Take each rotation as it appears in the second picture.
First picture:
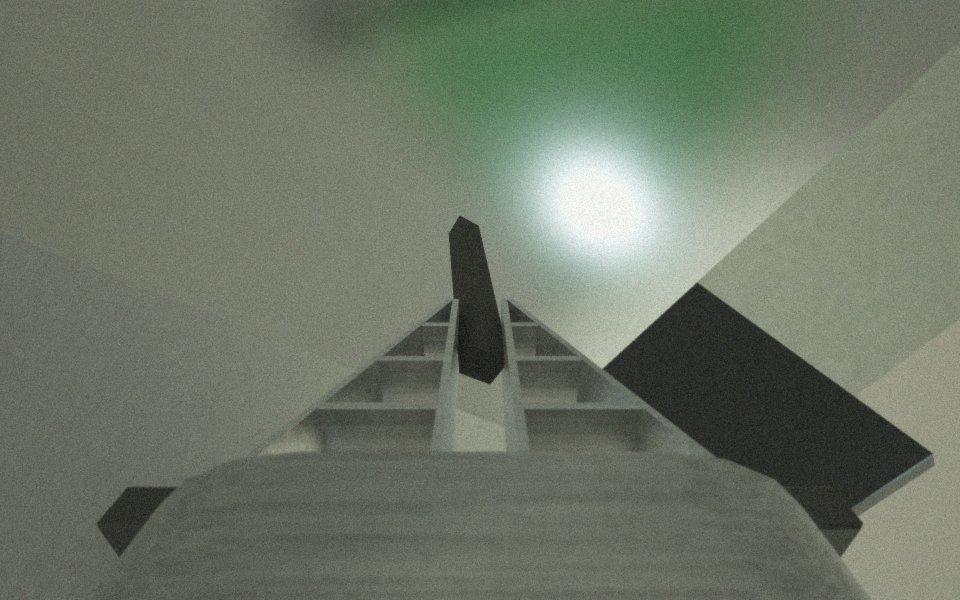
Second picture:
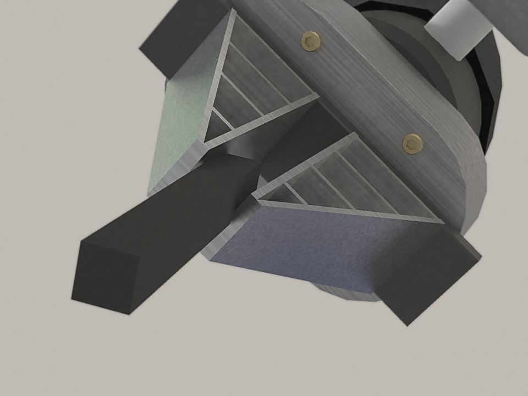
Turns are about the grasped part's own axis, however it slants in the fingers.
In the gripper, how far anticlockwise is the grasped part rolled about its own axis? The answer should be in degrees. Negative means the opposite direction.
+32

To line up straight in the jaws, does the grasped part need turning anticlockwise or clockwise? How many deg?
32 degrees clockwise
